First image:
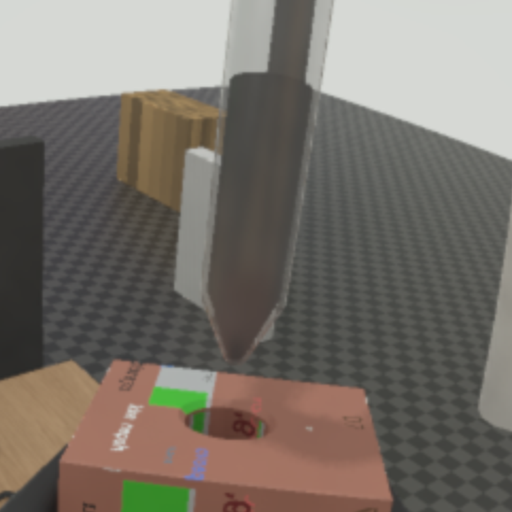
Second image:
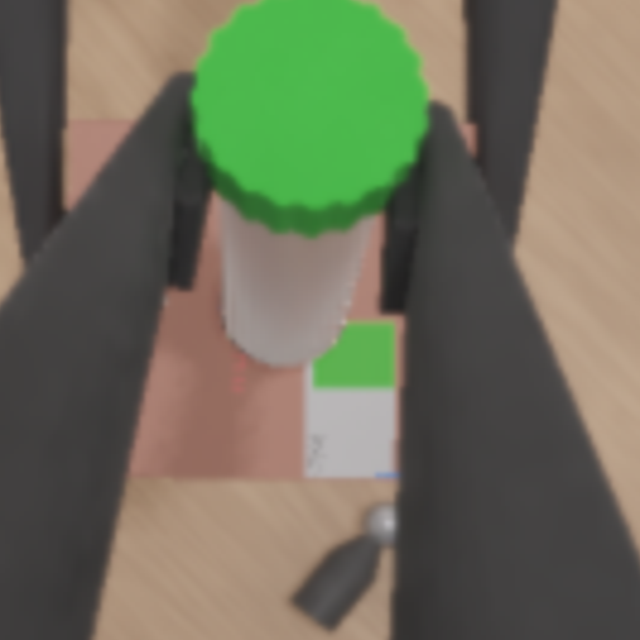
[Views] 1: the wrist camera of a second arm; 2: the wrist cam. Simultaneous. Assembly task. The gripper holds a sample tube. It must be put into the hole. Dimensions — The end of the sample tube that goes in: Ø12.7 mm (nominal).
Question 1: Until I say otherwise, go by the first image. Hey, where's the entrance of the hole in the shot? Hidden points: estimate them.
[227, 418]
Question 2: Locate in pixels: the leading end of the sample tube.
[234, 359]
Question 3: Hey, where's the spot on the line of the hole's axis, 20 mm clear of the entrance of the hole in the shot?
[241, 294]
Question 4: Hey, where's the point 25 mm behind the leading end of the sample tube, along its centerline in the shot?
[254, 212]
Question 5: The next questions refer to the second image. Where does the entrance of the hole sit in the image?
[279, 307]
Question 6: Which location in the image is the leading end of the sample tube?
[282, 327]
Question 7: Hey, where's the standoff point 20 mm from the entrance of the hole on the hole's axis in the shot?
[287, 319]
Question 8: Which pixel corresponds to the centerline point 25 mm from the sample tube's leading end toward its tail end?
[288, 275]
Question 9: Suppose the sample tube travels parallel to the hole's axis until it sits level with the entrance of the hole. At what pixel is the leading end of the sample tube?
[278, 321]
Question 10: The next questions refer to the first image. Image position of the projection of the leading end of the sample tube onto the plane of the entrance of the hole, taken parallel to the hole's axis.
[228, 414]
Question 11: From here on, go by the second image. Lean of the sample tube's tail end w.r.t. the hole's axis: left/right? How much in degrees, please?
1° left
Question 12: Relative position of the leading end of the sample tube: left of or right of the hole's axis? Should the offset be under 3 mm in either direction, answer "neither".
neither
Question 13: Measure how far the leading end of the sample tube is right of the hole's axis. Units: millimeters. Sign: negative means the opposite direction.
-0.1
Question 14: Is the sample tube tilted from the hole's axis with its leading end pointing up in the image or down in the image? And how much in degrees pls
16° down
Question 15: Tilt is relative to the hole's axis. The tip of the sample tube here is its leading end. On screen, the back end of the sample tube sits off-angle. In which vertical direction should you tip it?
Down
